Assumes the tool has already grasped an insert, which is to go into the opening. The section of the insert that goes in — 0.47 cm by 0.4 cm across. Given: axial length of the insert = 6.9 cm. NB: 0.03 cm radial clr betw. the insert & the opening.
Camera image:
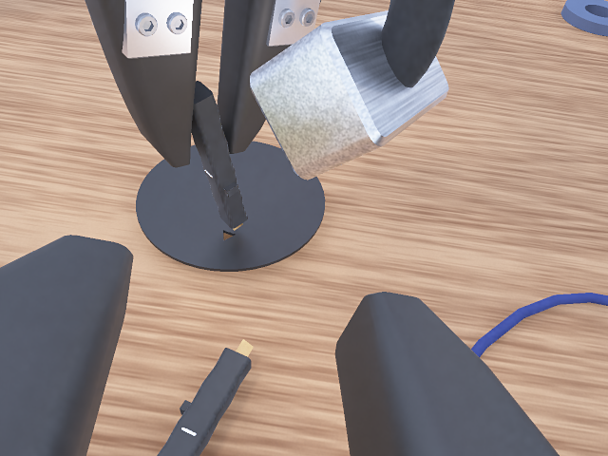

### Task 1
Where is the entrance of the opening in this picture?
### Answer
(227, 234)
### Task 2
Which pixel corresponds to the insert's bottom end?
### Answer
(236, 226)
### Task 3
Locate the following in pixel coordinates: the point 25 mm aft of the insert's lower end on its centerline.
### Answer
(224, 186)
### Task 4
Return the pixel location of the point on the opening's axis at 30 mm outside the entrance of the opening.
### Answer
(223, 181)
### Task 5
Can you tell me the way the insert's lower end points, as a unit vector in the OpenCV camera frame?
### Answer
[0.05, 0.57, 0.82]
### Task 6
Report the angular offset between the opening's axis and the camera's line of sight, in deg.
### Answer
42.2
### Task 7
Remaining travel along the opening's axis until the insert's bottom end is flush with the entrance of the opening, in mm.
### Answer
3.1 mm
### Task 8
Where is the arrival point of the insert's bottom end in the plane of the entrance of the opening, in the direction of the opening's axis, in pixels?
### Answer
(236, 231)
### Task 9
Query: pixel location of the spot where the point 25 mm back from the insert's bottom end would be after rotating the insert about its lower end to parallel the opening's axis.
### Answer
(234, 181)
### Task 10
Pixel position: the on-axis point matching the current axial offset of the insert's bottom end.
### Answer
(227, 229)
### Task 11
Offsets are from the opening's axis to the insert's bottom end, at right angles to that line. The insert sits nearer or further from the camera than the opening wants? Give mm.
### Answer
Further, 1.9 mm.
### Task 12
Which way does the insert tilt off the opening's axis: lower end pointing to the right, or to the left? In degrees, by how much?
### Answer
8.8° right
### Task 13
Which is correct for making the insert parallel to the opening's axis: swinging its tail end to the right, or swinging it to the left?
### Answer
Right
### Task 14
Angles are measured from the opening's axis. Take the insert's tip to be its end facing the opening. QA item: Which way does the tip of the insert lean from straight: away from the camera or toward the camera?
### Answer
The tip leans 5.8° away from the camera.
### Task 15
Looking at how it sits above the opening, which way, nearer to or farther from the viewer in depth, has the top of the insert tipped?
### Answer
Toward the viewer
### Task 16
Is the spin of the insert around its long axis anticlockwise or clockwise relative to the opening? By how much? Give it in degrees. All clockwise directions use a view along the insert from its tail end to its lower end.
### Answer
Can't tell exactly from this view: somewhere between 17.0° clockwise and 11.0° anticlockwise. A closer look or another angle would help.
